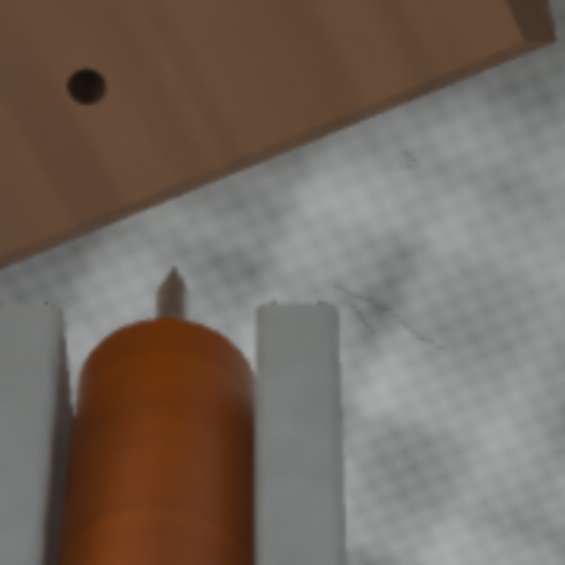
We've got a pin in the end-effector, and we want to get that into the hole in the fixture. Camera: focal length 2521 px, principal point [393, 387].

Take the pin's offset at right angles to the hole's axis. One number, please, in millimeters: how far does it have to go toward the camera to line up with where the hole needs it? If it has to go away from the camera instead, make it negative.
+6.2 mm
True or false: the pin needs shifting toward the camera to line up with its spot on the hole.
True
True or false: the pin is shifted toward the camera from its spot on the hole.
False
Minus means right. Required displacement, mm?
6.8 mm
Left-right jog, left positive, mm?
6.8 mm
